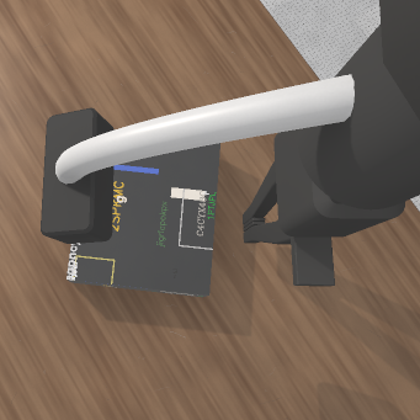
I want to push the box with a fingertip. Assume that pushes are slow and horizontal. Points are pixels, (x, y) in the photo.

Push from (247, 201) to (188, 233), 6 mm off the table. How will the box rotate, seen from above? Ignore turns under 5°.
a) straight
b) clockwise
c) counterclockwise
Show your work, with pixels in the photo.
In the photo, it goes mostly left.
The center of mass is at (145, 212).
The push's line passes below the center of mass.
Pushing left, below the center of mass, turns it clockwise.
Answer: b
